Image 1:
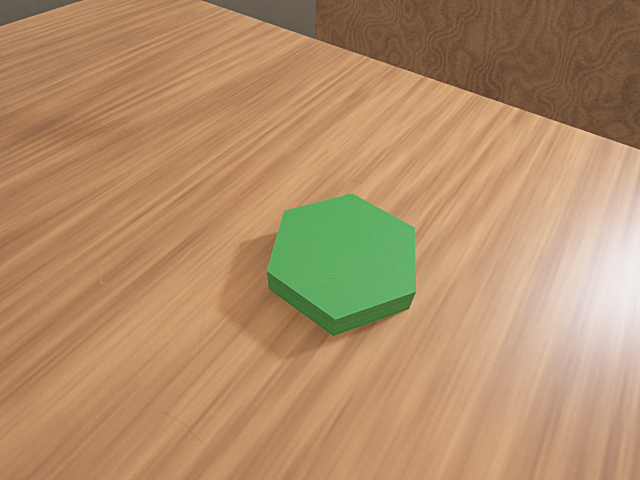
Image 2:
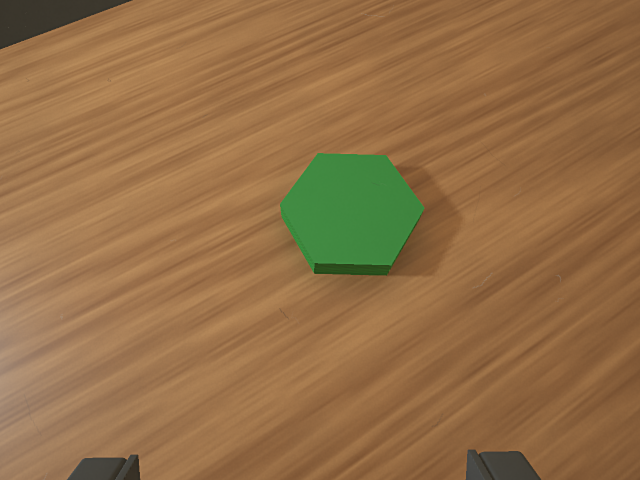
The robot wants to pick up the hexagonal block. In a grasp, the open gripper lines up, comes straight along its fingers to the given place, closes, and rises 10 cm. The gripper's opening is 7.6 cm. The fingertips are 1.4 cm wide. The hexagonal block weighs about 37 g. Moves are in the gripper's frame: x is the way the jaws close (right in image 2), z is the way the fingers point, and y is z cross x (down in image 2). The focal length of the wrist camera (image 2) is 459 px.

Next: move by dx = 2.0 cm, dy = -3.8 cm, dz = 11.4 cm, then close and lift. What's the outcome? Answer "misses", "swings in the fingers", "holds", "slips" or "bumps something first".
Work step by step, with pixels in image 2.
Open fingertips: (267, 237) and (430, 236)
Their height above the table: 1.1 cm
Way in: clear.
The fingers overlap it by 0.8 cm from their tips.
They meet a corner or a slope.
That's too steep for friction to hold.
Answer: slips

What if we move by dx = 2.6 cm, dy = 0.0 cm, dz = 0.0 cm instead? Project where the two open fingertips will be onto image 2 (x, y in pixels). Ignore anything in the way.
(251, 478) and (572, 473)

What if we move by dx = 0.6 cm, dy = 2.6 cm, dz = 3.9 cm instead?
(208, 467) and (439, 463)
